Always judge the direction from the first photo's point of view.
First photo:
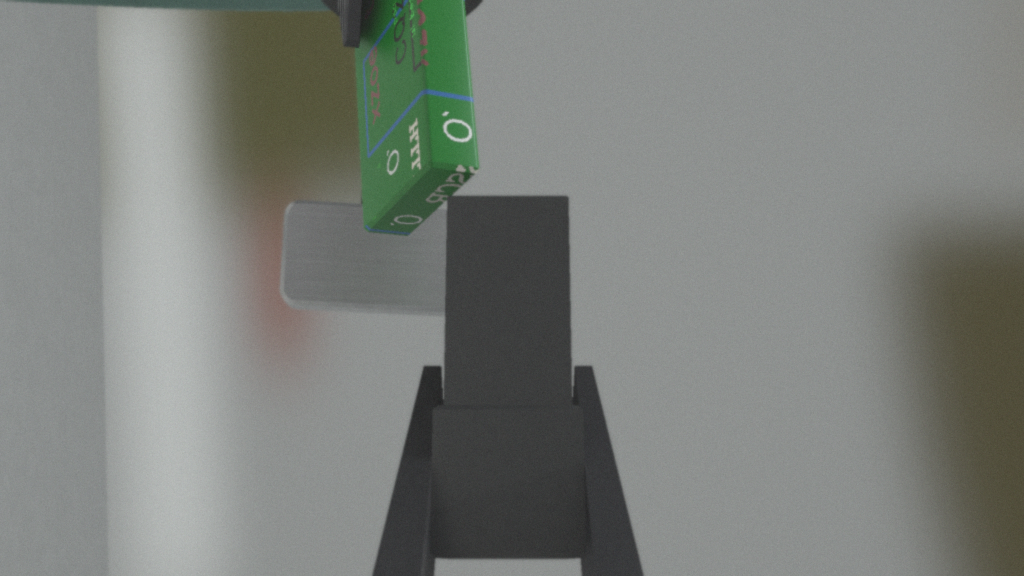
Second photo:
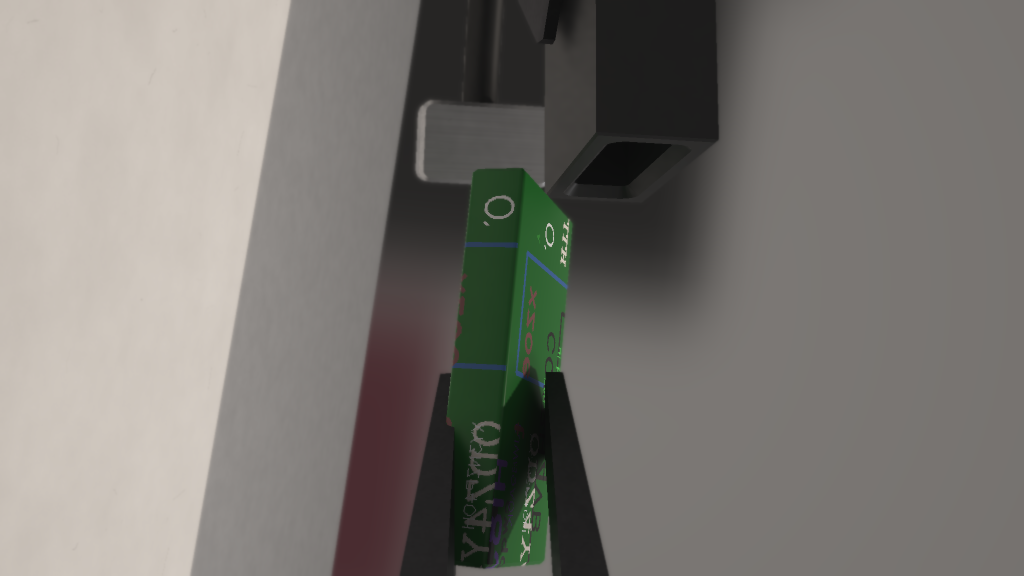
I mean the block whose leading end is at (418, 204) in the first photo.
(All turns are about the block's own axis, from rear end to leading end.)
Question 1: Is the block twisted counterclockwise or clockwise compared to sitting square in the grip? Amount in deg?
19 degrees clockwise
